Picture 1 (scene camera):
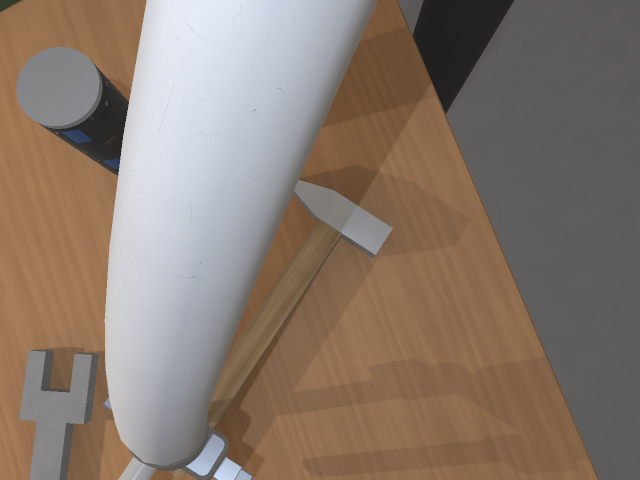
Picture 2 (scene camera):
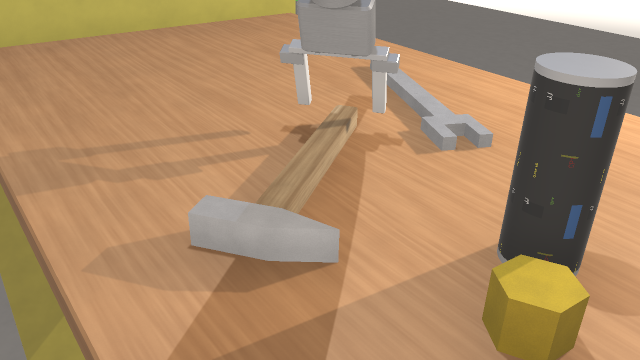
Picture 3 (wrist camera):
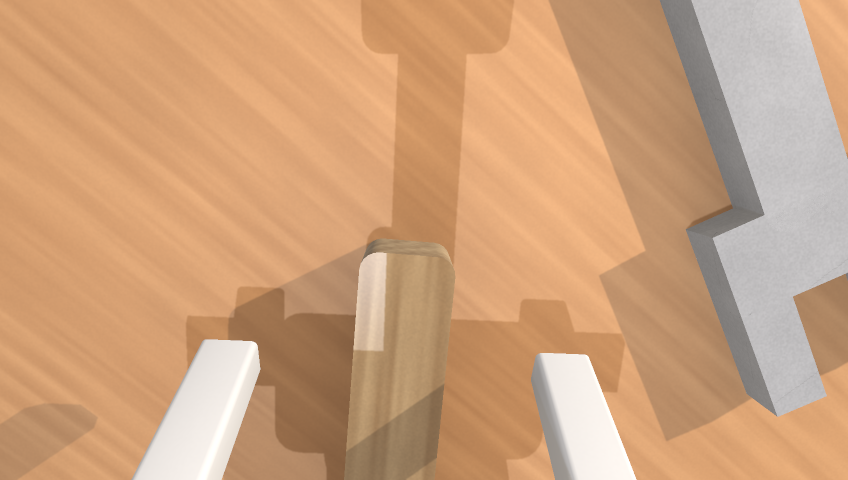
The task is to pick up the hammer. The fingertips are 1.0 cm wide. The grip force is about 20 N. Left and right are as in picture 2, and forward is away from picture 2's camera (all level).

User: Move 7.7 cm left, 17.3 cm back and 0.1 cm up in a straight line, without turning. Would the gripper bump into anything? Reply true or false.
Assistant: false
